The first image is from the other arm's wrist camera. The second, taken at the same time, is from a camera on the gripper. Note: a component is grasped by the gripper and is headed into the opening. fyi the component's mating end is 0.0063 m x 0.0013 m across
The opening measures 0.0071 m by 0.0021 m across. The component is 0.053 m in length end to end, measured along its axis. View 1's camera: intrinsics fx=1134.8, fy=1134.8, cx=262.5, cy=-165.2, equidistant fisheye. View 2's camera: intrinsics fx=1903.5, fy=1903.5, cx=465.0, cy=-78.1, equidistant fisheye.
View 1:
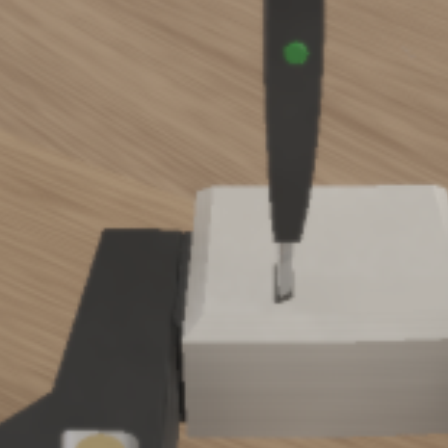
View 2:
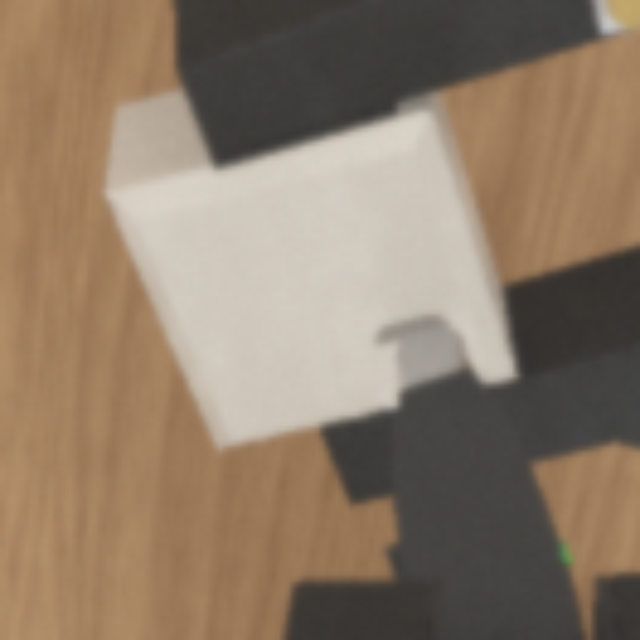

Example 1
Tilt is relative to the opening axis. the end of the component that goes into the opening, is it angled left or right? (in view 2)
left
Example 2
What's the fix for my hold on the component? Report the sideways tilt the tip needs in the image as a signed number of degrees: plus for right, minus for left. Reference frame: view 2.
4.9°
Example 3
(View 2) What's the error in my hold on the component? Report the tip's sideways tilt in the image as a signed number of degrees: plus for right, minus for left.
-4.9°
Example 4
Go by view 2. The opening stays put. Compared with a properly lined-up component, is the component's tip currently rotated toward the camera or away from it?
The tip is rotated 1.8° away from the camera.
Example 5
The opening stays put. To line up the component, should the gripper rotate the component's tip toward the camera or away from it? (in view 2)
Rotate the tip 1.8° toward the camera.
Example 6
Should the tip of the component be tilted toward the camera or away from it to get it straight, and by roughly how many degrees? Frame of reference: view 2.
Toward the camera, 1.8°
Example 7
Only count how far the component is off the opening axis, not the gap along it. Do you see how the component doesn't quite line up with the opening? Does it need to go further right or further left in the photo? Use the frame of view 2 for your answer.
It needs to go further left.
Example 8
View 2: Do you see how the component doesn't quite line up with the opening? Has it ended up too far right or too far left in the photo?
It's ended up too far right.
